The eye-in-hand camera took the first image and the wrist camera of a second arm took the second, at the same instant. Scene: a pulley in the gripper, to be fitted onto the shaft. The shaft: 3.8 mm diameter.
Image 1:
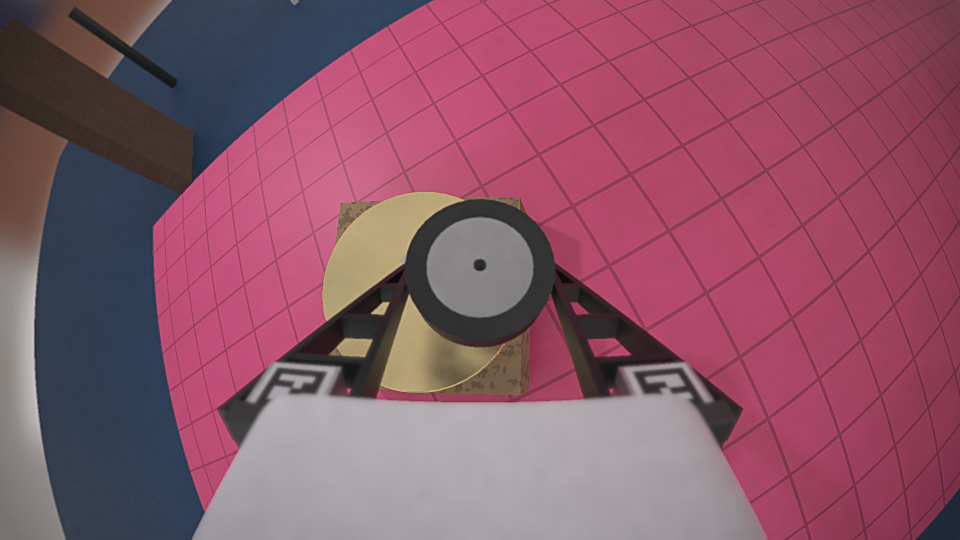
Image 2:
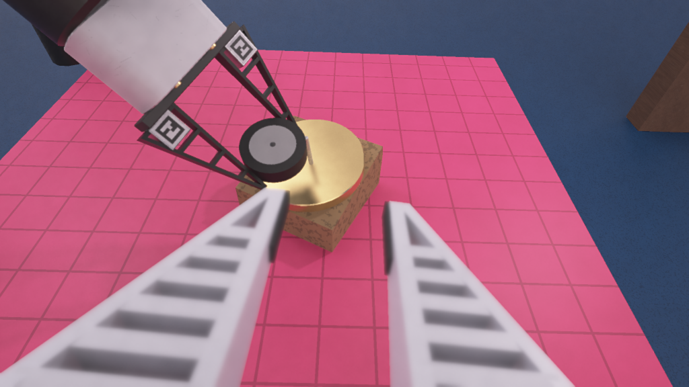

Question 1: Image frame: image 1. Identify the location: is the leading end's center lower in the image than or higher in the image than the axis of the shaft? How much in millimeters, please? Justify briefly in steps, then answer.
Leading end at x=479, y=280, shaft at x=405, y=259
Gap along the axis ≈ 4.1 mm
Pushed straight on, it lands at x=480, y=282
Its miss has a component of 24.0 px down in the image
Scale that way ≈ 2.77 px/mm
Offset = 24.0 / 2.77 = 8.7 mm
Final answer: 8.7 mm lower
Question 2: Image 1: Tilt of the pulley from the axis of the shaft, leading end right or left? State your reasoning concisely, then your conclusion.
Leading end at x=479, y=280
10 mm back along its center line: x=479, y=269
If it were straight, that would be at x=477, y=273
The difference has a component of 2.4 px right
At about 3.21 px/mm, that's 2.4 / 3.21 = 0.7 mm
Its rear end leans asin(0.7 / 10) = 4° that way, so its leading end points left
Final answer: Left
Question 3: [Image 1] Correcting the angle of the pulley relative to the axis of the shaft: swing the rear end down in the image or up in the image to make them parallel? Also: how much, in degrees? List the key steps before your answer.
Leading end at x=479, y=280
10 mm back along its center line: x=479, y=269
If it were straight, that would be at x=477, y=273
The difference has a component of 3.9 px up in the image
At about 3.14 px/mm, that's 3.9 / 3.14 = 1.2 mm
Its rear end leans asin(1.2 / 10) = 7° that way, so its leading end points down in the image
Final answer: 7° down
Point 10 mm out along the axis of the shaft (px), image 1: x=397, y=252
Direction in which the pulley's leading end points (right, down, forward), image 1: [0.00, 0.34, 0.94]
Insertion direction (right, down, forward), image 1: [0.08, 0.22, 0.97]
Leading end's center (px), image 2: x=275, y=155
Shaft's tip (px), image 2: x=305, y=137
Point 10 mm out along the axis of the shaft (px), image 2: x=303, y=127
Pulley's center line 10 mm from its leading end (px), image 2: x=273, y=147
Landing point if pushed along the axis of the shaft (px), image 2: x=276, y=159
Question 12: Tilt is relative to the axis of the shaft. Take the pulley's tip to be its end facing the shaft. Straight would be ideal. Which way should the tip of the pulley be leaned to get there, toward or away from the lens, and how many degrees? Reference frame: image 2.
Toward the lens, 8°
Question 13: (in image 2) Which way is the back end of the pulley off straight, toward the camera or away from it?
Toward the camera, by 8°.
